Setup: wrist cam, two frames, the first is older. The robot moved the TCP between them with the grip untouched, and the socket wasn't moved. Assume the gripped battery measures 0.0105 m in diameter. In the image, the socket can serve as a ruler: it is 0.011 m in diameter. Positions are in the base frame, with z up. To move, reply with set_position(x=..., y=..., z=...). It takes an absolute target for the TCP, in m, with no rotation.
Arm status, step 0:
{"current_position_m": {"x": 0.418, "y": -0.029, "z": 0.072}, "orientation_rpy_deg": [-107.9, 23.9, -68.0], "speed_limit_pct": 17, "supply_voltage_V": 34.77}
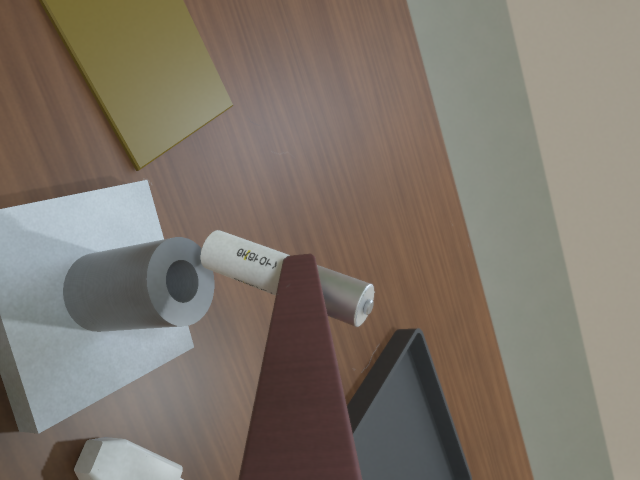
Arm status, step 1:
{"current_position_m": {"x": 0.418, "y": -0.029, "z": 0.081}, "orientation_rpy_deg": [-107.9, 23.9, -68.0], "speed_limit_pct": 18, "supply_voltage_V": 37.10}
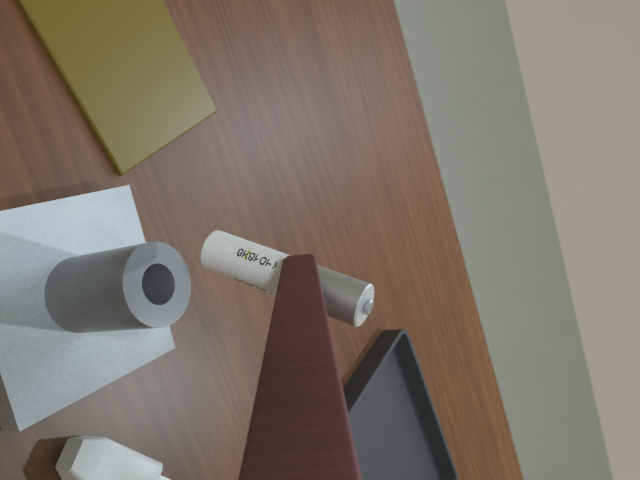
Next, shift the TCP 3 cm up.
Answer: set_position(x=0.418, y=-0.029, z=0.111)
